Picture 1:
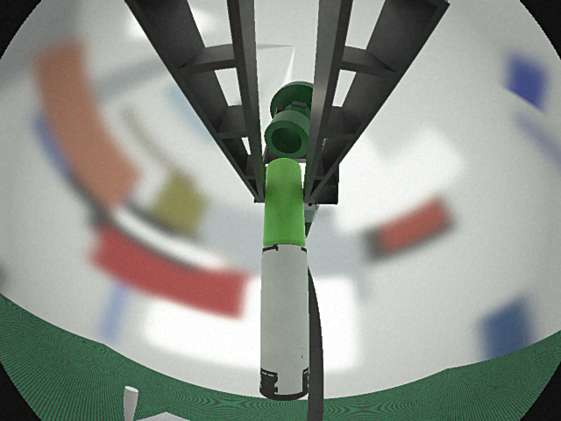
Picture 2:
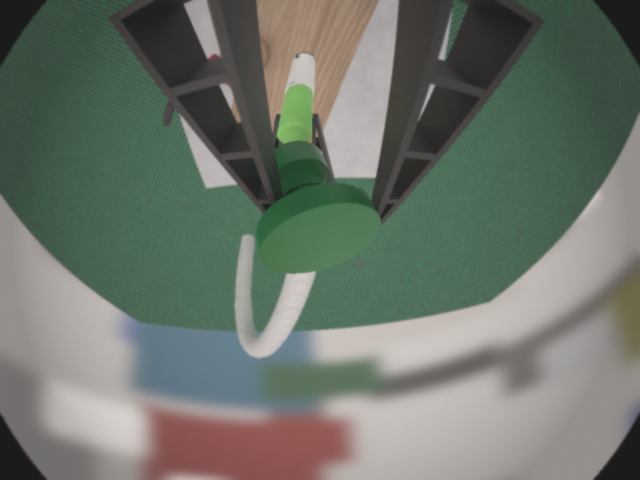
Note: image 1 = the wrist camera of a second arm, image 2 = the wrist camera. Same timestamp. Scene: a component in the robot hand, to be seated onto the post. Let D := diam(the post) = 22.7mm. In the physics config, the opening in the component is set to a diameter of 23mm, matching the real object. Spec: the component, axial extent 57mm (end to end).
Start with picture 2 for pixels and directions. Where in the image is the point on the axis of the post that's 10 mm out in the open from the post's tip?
(292, 146)

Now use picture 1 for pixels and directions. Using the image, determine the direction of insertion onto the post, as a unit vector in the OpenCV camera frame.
[0.00, 0.89, -0.45]

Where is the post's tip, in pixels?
(283, 167)

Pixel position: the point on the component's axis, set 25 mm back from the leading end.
(294, 124)

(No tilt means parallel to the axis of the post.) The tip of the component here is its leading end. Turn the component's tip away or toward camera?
away

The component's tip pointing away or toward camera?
toward

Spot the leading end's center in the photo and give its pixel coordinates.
(286, 141)

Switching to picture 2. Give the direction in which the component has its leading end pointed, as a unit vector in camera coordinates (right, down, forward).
[-0.28, -0.83, 0.48]

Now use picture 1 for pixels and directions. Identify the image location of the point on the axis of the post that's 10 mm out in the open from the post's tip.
(283, 156)

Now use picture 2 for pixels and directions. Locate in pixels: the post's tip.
(294, 136)

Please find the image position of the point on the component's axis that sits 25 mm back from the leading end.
(304, 193)

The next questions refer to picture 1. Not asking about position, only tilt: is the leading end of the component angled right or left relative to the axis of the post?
left

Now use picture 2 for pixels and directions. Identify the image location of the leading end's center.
(294, 164)

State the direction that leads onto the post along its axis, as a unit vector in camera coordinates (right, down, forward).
[0.00, -0.92, 0.38]

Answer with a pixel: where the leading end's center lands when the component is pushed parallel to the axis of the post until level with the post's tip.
(297, 138)

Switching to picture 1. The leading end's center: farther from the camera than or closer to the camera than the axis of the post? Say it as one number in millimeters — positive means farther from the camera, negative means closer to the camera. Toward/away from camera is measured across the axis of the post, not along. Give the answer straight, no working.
-1.6

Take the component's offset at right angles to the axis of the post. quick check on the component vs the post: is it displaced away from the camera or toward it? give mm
toward the camera, 1.6 mm

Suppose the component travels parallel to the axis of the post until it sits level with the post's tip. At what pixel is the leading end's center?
(286, 165)
